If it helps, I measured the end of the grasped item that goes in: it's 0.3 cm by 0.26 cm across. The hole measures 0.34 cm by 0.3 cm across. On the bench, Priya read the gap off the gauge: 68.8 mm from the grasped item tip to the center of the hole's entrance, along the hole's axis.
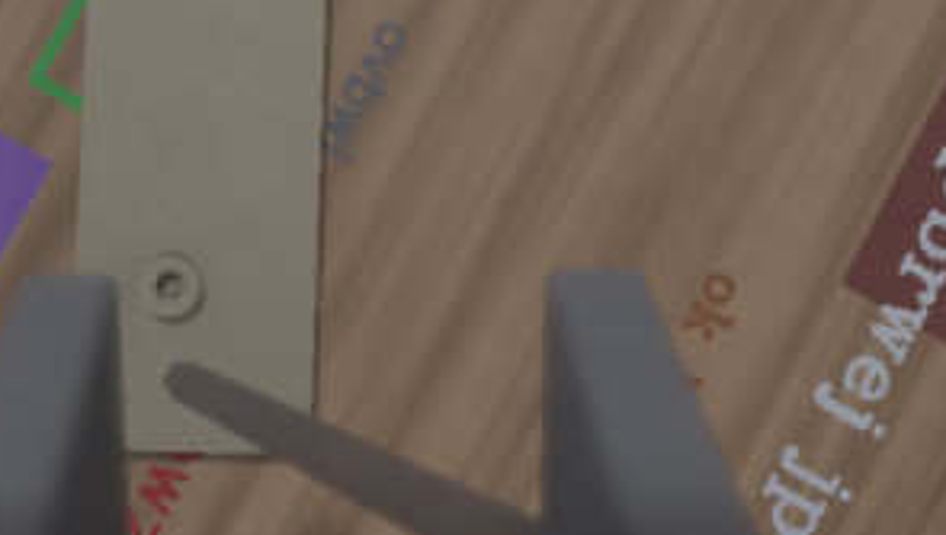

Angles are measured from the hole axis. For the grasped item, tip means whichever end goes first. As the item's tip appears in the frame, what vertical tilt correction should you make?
Tip tilted up

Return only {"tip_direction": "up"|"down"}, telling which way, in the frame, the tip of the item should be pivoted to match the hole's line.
{"tip_direction": "up"}

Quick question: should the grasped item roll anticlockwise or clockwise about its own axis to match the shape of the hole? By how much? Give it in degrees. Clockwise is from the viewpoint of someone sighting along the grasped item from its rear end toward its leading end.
Can't tell exactly from this view: somewhere between 27° clockwise and 2° anticlockwise. I'd look again from closer, or from another side.

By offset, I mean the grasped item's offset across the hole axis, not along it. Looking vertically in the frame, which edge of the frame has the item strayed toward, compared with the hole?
The top edge

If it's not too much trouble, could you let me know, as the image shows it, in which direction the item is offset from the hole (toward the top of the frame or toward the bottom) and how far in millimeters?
Toward the top of the frame, 3 mm

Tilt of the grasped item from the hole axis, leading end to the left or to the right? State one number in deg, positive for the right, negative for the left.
-15

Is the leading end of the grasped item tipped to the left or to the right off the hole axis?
Left
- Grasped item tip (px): (181, 379)
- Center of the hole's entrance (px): (169, 286)
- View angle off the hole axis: 8°
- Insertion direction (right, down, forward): [-0.06, 0.06, 1.00]
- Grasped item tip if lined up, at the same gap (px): (152, 420)
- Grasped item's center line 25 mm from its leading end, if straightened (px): (177, 467)
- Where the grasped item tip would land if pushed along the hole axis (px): (187, 261)
